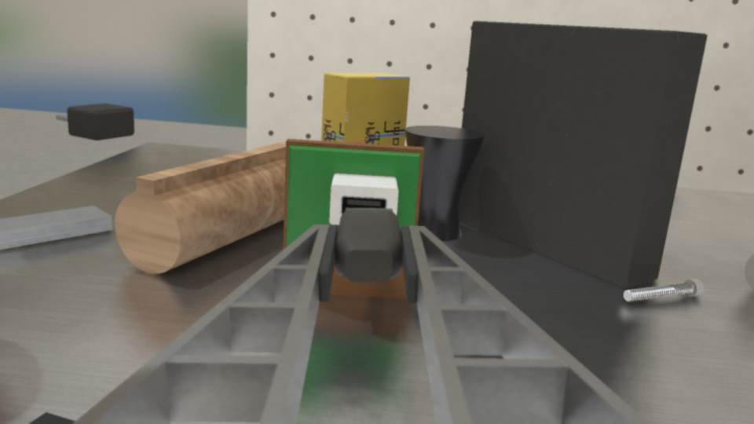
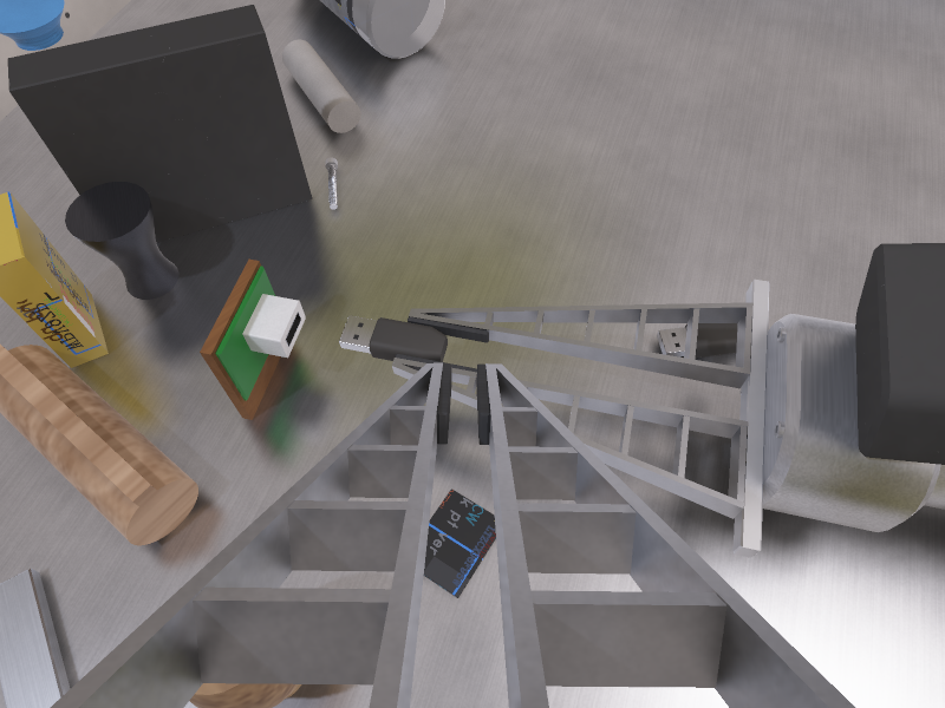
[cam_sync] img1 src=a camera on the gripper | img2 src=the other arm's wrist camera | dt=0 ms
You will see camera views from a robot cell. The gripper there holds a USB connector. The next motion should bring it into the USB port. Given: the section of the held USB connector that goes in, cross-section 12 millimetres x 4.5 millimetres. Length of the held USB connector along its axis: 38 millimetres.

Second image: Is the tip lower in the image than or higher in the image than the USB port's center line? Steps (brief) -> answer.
Tip at (345, 331), USB port at (293, 329)
Gap along the axis ≈ 20.6 mm
Pushed straight in, it lands at (292, 321)
Its miss has a component of 7.6 px toward the top of the picture
Scale that way ≈ 2.65 px/mm
Offset = 7.6 / 2.65 = 2.9 mm
So: Higher
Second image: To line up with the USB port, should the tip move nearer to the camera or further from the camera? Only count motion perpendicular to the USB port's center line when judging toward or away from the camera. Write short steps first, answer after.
The second image: tip at (345, 331), USB port at (293, 329)
The first image: tip at (369, 216), USB port at (363, 206)
Let g be the gap along the axis, d the offset away from the second image's camera, and s the offset downward in the second image
s ≈ -2.9 mm
In the second image it looks 18.3 mm out along the axis: 0.93 g + 0.38 d = 18.3
In the first image it looks 2.5 mm out along the axis: 0.27 g + 0.84 d + 0.46 s = 2.5
Solving: g = 20.5 mm, d = -2.0 mm
So: Further
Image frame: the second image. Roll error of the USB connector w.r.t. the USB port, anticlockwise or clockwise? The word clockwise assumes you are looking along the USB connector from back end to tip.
Anticlockwise
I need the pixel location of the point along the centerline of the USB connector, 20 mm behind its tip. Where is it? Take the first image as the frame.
(368, 239)
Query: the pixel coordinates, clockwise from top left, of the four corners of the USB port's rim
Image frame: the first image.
(342, 196), (386, 199), (385, 216), (341, 214)
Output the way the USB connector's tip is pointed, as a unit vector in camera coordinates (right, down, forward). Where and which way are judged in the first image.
[-0.01, -0.26, 0.96]
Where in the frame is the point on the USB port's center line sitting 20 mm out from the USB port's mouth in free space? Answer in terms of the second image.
(343, 339)
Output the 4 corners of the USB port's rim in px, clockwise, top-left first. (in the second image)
(297, 311), (301, 319), (288, 346), (285, 339)
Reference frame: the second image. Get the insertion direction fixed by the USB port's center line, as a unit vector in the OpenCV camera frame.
[-0.97, -0.19, 0.13]
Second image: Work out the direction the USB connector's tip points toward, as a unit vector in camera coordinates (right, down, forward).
[-0.97, -0.18, 0.15]
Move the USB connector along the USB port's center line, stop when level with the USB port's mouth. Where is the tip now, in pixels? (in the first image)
(369, 196)
